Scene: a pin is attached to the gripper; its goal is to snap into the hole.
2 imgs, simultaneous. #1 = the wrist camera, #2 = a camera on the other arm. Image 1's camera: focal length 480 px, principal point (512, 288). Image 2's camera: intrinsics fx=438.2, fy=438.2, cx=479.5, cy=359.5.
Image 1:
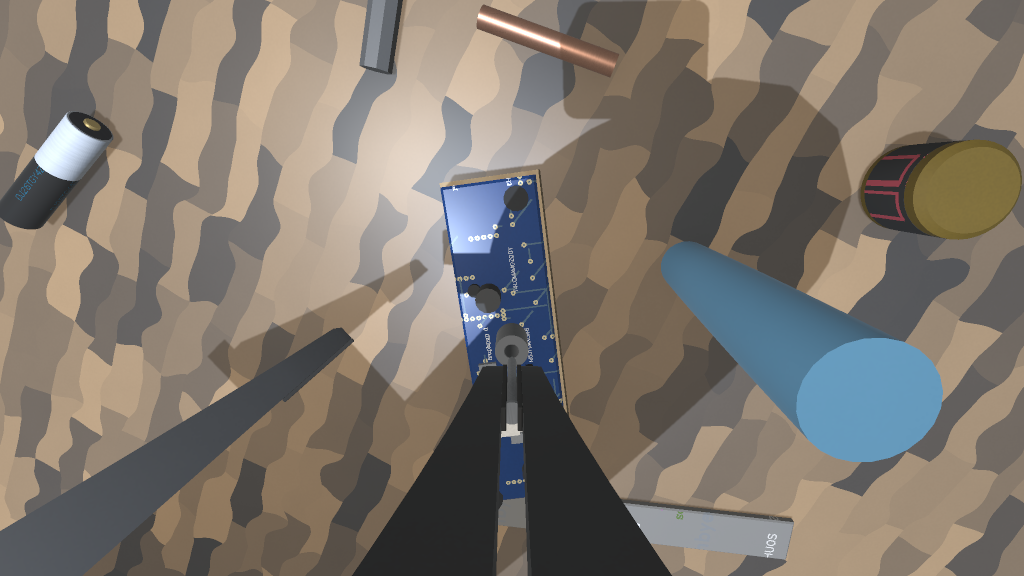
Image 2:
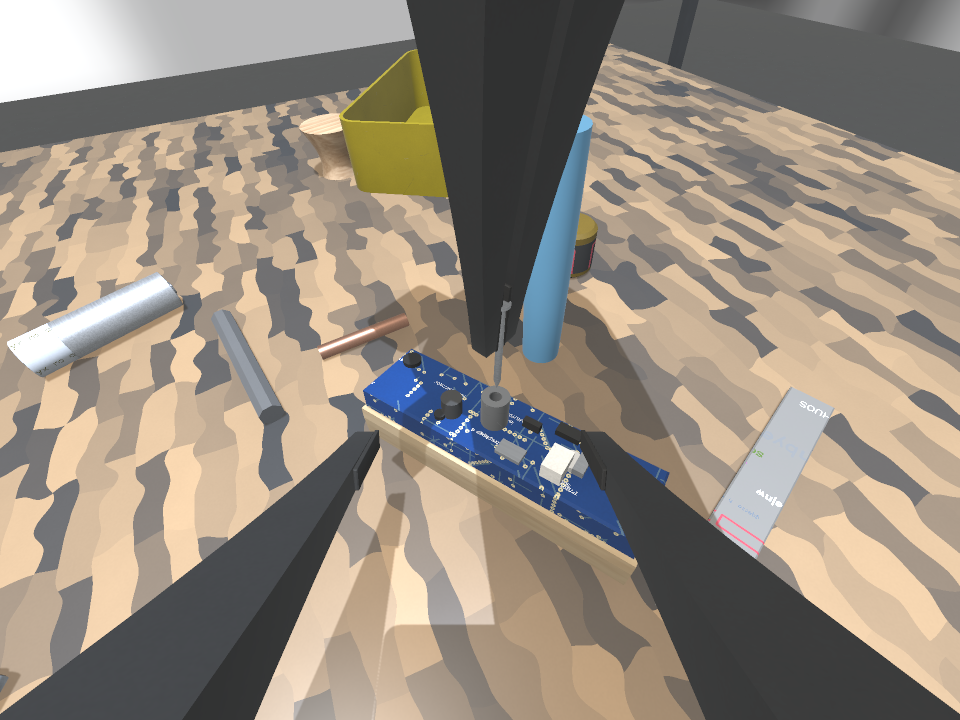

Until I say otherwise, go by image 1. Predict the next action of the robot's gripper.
It's lined up and straight, so slide it straight in.
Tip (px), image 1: (511, 357)
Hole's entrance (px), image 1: (511, 351)
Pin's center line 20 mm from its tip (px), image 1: (512, 385)
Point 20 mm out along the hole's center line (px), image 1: (511, 378)
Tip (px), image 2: (496, 387)
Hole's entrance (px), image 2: (495, 396)
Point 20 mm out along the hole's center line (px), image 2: (498, 353)
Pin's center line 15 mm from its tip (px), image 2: (498, 354)
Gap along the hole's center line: 0.0045 m
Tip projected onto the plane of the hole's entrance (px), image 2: (496, 396)
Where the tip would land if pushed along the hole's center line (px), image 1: (511, 351)
